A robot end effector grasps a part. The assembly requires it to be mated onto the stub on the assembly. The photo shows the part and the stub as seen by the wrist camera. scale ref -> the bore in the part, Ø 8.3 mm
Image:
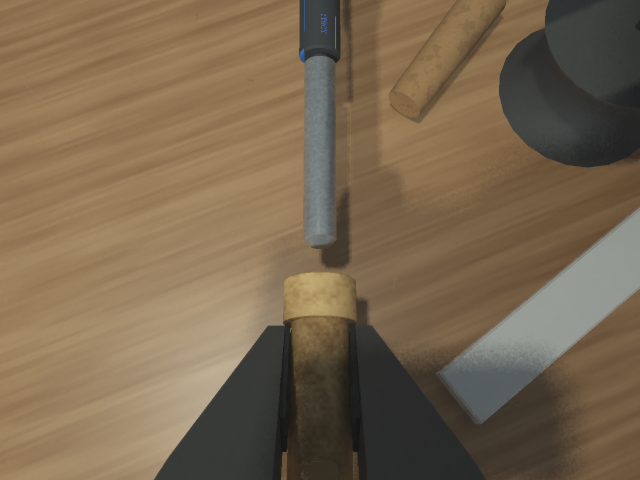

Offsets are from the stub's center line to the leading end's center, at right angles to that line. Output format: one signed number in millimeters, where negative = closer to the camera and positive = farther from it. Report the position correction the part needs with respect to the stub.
2.3
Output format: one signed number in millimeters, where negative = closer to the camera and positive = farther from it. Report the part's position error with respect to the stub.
-2.3
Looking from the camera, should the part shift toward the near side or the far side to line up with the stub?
Far side
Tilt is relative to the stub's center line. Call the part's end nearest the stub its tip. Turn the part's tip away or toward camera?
toward
